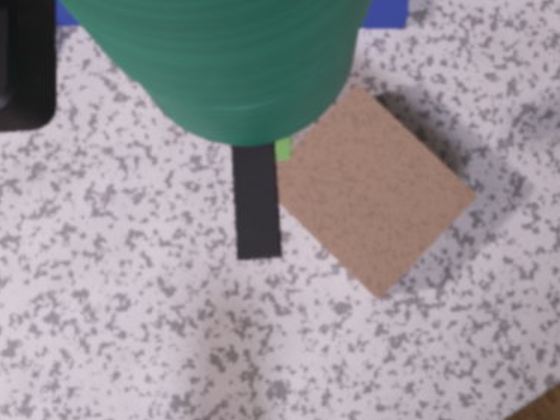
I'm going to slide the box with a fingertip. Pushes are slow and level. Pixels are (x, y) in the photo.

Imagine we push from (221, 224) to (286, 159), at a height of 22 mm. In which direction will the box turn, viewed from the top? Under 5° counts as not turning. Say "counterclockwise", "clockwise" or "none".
clockwise
